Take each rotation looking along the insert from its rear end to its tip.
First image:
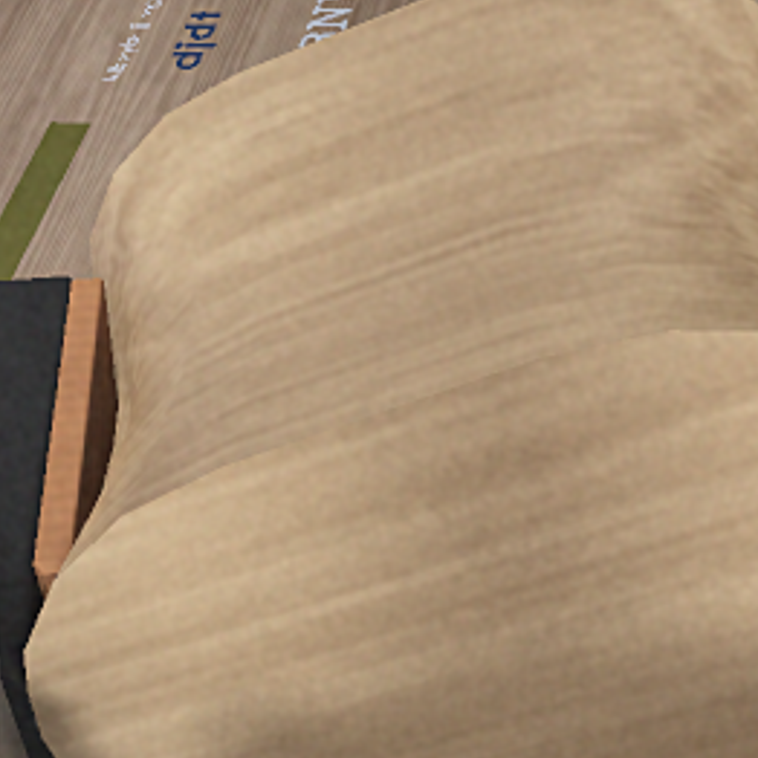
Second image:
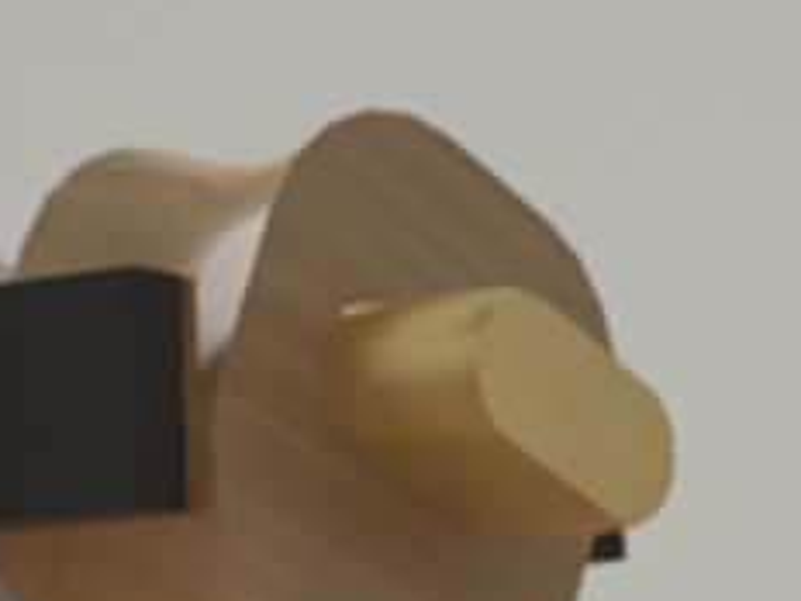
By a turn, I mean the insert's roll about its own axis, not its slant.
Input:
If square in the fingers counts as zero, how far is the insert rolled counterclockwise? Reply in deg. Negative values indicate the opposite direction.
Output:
+20
